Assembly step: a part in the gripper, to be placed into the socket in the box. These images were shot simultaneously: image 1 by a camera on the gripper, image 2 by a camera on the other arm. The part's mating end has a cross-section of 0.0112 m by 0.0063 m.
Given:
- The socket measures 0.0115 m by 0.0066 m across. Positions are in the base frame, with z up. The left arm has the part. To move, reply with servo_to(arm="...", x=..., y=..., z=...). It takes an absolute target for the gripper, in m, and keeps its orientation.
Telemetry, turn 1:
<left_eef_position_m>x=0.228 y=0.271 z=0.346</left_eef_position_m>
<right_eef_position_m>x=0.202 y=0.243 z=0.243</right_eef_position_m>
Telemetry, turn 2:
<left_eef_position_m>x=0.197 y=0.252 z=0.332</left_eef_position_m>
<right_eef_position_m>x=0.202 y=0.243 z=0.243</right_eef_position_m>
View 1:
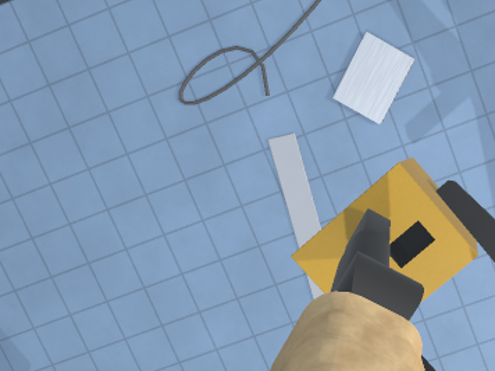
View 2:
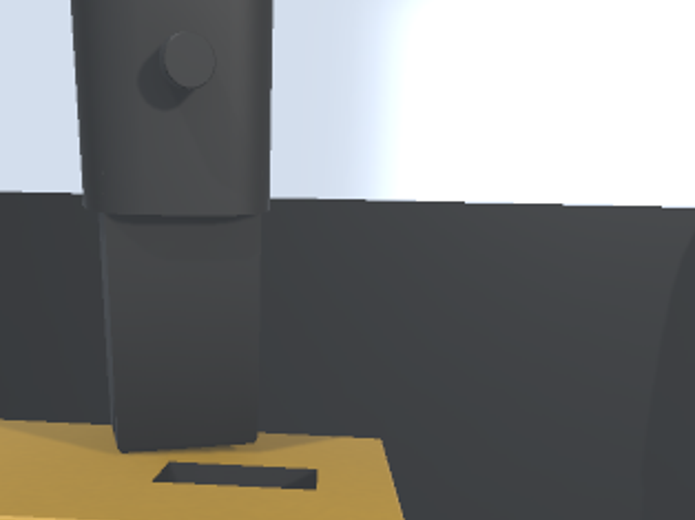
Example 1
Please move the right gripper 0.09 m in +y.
servo_to(arm="right", x=0.202, y=0.333, z=0.243)
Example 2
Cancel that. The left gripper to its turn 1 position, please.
servo_to(arm="left", x=0.228, y=0.271, z=0.346)
